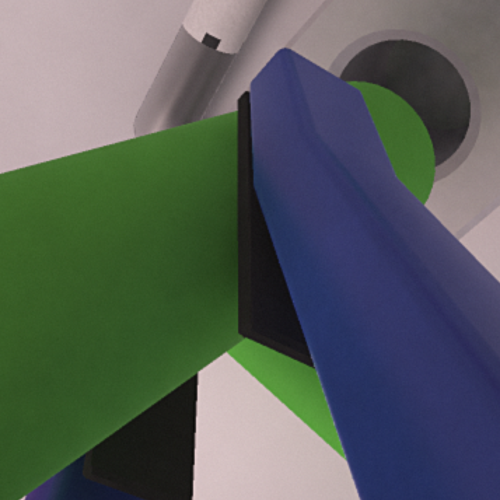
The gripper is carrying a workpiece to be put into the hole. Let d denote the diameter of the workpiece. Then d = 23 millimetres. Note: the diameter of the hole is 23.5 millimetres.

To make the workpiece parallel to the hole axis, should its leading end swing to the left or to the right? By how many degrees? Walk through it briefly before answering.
Leading end at (364, 155)
50 mm back along its center line: (154, 253)
If it were straight, that would be at (211, 286)
The difference has a component of 61.8 px to the left
At about 9.22 px/mm, that's 61.8 / 9.22 = 6.7 mm
Its tail end leans asin(6.7 / 50) = 8° that way, so its leading end points to the right
Final answer: left, 8°

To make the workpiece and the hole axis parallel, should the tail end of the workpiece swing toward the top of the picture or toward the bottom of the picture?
down

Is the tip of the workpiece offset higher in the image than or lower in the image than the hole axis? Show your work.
Leading end at (364, 155), hole at (397, 109)
Gap along the axis ≈ 17.4 mm
Pushed straight in, it lands at (393, 130)
Its miss has a component of 21.5 px toward the bottom of the picture
Scale that way ≈ 5.71 px/mm
Offset = 21.5 / 5.71 = 3.8 mm
Final answer: lower

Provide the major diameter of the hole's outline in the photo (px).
141 px

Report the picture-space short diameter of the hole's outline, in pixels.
131 px

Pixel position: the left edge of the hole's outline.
(331, 102)

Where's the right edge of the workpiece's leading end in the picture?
(428, 166)

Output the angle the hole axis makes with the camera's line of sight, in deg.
18°
